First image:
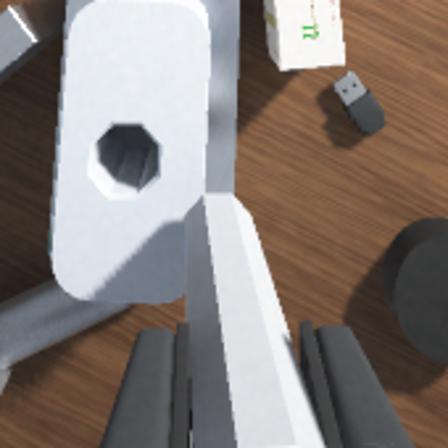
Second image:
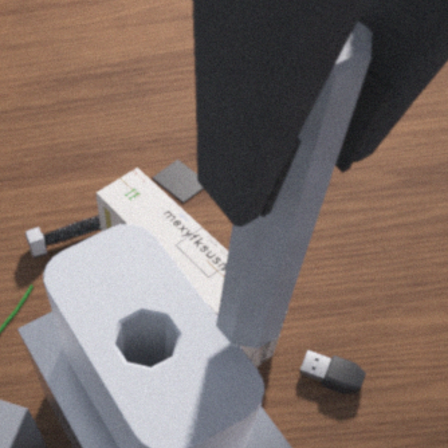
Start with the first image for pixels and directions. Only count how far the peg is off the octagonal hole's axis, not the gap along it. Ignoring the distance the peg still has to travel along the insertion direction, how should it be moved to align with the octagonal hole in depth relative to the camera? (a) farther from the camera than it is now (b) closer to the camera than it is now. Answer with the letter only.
b
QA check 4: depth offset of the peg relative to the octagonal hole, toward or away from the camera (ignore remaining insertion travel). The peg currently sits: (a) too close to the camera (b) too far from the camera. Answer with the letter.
b
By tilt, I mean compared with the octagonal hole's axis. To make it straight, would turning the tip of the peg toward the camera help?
Yes
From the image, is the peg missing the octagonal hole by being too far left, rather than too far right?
No
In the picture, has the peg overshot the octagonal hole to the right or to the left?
It has overshot to the right.
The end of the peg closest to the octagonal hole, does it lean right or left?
It leans left.
